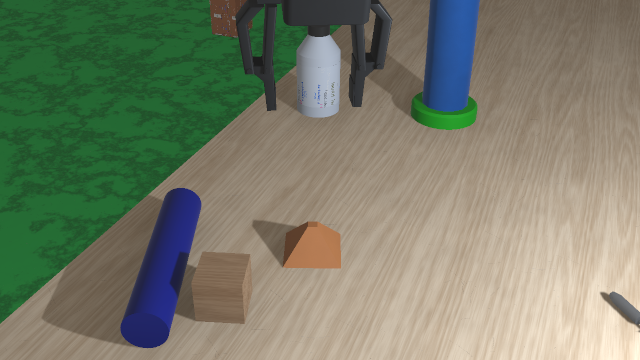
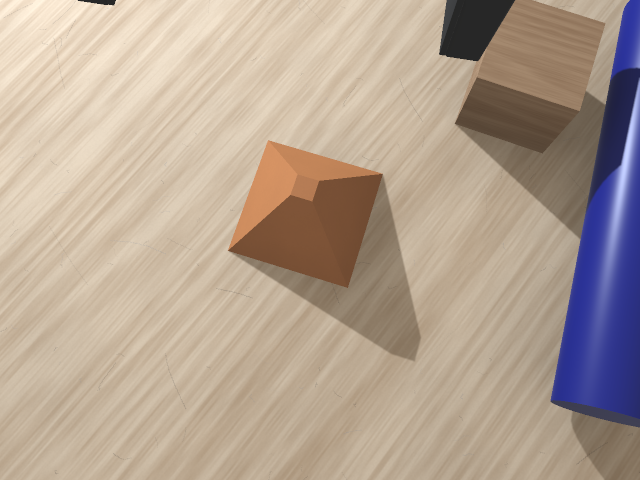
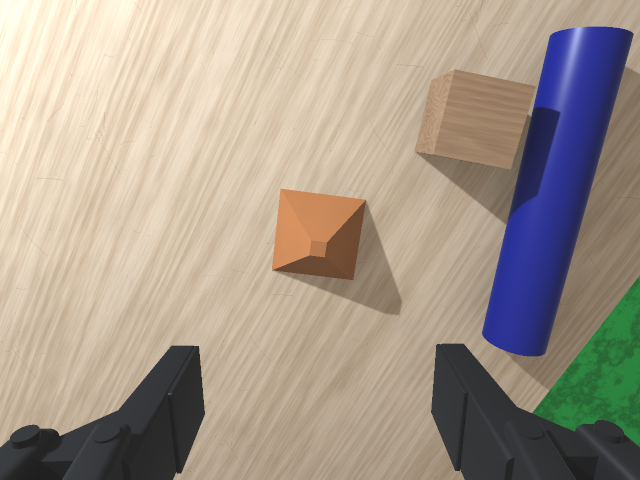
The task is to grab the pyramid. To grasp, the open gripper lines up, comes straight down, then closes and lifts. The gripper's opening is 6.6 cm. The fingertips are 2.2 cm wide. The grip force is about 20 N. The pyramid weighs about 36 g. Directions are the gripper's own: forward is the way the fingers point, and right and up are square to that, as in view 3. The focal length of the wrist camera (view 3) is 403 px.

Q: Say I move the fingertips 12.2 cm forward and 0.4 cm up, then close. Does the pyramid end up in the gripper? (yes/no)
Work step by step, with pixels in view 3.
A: Open fingertips: [260, 248] and [375, 247]
Their height above the table: 3.8 cm
Way in: clear.
Between the pads: nothing. They close 0.6 cm short of it.
Answer: no

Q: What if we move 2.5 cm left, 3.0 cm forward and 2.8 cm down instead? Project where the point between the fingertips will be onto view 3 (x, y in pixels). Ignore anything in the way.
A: [250, 400]

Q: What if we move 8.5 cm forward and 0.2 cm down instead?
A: [317, 281]
